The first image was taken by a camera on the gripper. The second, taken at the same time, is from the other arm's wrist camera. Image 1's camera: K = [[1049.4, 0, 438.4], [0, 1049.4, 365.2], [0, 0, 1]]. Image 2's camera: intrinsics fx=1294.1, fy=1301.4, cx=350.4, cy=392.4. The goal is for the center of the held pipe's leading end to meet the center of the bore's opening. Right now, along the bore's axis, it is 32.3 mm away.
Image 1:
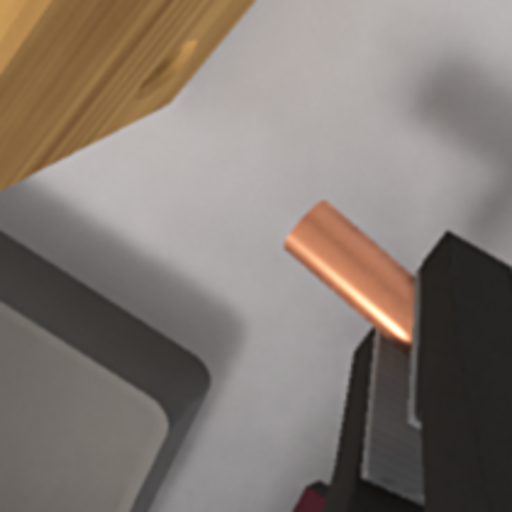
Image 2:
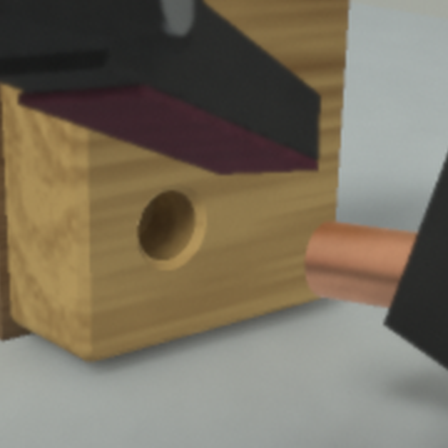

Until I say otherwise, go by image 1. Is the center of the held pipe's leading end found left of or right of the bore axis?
left

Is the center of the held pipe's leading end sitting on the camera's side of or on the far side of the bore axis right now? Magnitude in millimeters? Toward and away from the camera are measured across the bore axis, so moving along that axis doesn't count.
camera's side, 3.9 mm

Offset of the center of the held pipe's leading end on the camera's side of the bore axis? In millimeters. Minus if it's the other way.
3.9

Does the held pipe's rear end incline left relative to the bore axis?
no

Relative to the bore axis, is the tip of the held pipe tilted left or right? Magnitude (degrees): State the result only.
left, 5.4 degrees

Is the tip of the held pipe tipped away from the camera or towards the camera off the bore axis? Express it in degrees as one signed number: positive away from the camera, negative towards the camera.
11.1
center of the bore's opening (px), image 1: (166, 70)
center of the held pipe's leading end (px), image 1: (305, 224)
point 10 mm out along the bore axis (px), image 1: (211, 118)
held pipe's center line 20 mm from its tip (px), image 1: (399, 306)
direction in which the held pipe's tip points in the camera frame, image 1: [-0.76, -0.65, 0.03]
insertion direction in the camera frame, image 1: [-0.68, -0.71, -0.17]
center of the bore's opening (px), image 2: (172, 227)
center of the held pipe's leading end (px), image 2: (327, 259)
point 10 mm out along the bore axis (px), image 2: (214, 245)
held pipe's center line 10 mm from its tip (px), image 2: (389, 268)
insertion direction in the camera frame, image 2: [-0.71, -0.33, 0.63]
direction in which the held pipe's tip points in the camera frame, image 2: [-0.82, -0.17, 0.54]
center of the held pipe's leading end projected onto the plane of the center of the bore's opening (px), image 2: (179, 202)
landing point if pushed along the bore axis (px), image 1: (158, 70)
